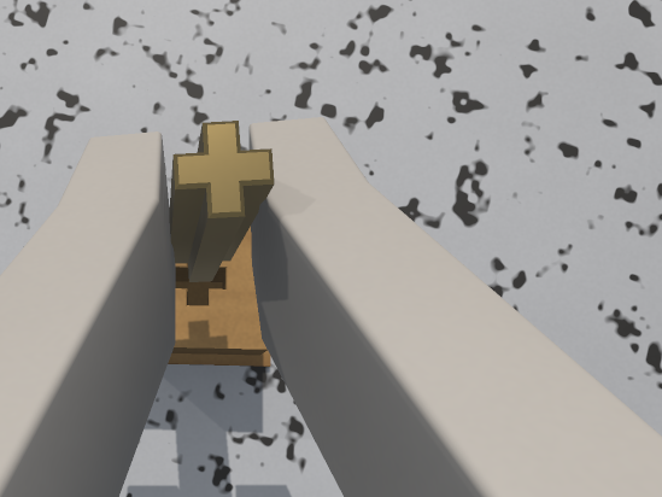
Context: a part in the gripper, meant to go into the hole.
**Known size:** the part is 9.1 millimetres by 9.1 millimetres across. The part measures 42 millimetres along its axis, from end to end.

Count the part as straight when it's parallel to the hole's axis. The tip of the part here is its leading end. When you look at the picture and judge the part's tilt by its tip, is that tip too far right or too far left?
The tip is too far left.
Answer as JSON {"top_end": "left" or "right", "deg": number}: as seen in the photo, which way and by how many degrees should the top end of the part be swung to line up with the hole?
{"top_end": "left", "deg": 3}
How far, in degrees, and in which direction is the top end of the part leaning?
3° to the right
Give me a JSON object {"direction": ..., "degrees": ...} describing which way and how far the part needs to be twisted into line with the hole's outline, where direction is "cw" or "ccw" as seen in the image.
{"direction": "cw", "degrees": 4}
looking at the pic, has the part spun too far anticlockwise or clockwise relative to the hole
anticlockwise
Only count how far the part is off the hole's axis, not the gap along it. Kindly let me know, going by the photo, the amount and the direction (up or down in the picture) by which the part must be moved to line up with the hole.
Down, 1 mm
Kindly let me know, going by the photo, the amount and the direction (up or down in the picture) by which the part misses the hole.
Up, 1 mm
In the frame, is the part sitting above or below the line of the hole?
Above
